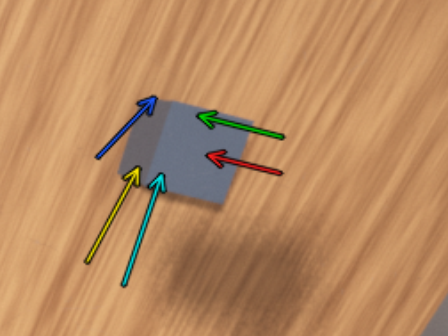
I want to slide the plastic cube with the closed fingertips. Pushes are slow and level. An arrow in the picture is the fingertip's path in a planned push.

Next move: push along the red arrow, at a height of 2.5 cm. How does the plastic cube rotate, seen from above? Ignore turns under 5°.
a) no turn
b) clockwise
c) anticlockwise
a

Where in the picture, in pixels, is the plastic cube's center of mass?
[179, 149]

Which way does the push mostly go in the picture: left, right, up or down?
left

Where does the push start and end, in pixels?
From [280, 173] to [208, 155]
